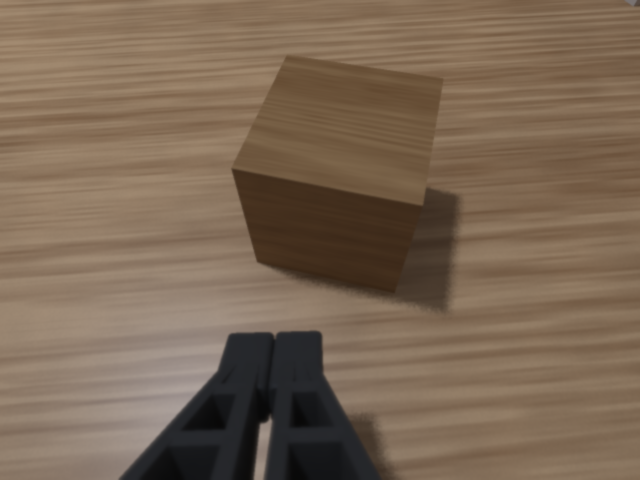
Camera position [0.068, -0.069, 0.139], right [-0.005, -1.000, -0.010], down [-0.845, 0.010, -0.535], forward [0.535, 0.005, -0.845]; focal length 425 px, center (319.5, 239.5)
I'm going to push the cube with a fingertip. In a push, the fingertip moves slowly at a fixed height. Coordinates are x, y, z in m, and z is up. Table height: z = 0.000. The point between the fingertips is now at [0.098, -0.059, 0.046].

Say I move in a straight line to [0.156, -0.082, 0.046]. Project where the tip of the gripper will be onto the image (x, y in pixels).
[362, 157]

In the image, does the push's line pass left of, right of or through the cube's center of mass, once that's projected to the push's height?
Right of it

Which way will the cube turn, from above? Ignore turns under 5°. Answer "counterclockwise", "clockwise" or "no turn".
counterclockwise

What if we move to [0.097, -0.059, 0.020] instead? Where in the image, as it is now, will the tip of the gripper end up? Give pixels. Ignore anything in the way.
[284, 383]
